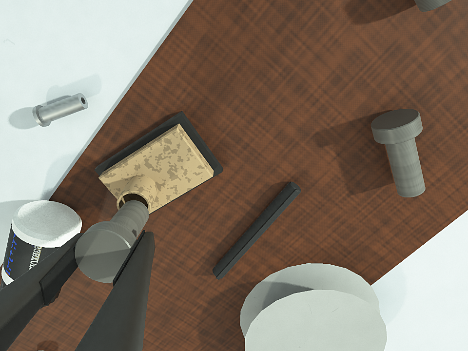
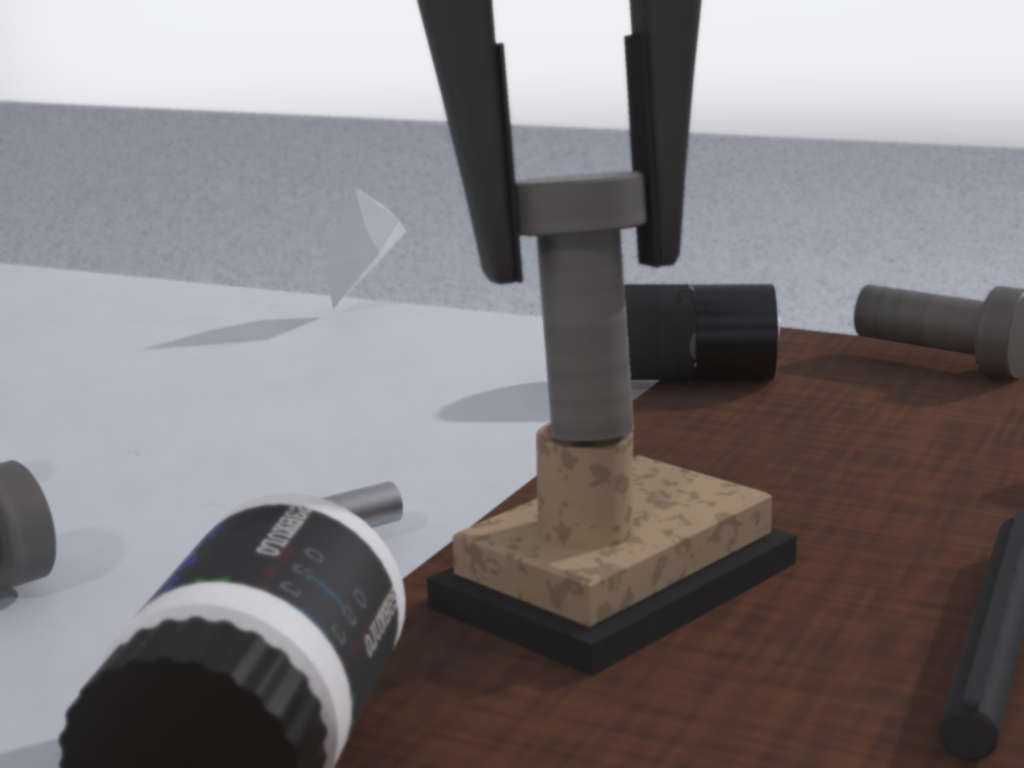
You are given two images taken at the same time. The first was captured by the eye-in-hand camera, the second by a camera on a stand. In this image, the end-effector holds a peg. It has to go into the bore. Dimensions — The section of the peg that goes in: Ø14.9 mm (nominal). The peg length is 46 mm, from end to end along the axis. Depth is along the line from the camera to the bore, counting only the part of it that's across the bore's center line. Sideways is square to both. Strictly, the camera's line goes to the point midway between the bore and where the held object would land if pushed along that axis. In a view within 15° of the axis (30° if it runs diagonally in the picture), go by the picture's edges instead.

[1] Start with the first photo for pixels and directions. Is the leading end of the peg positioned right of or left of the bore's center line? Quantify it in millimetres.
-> Right, 2.1 mm
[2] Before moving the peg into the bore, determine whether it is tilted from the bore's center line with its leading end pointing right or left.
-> Right
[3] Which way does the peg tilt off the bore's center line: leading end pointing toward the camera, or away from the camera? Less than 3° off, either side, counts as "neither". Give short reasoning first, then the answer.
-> If it were straight, the peg would be seen about 34° from end-on
It's seen about 28° from end-on
Its tail end leans 34 - 28 = 6° toward the camera, so its leading end points away from the camera
Answer: Away
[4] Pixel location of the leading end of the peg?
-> (134, 213)
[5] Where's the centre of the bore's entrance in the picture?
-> (133, 206)
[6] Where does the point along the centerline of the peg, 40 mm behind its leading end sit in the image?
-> (108, 250)
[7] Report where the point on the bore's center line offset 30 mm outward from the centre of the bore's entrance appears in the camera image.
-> (117, 239)
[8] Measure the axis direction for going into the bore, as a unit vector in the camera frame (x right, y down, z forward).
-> [0.00, -0.43, 0.90]
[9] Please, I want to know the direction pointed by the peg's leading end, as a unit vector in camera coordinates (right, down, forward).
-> [0.02, -0.29, 0.96]
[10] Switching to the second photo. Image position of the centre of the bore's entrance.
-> (584, 432)
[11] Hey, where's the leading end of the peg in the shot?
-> (592, 431)
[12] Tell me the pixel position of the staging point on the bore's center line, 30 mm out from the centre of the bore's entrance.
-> (582, 271)
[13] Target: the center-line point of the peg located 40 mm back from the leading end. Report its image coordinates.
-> (576, 209)
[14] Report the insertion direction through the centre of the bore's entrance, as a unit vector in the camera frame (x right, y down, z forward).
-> [0.02, 0.95, 0.31]
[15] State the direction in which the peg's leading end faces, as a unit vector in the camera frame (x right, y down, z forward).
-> [0.08, 0.98, 0.17]
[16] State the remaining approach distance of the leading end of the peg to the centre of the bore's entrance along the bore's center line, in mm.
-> 1.2 mm
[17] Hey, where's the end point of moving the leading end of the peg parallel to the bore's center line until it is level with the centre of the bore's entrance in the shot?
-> (592, 438)
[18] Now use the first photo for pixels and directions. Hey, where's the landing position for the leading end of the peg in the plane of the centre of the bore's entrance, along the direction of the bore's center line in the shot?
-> (135, 212)
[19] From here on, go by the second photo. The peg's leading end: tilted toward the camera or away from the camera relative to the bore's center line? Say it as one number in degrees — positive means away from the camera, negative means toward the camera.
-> -8
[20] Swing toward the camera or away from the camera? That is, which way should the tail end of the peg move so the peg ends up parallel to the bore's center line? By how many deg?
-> Toward, 8°
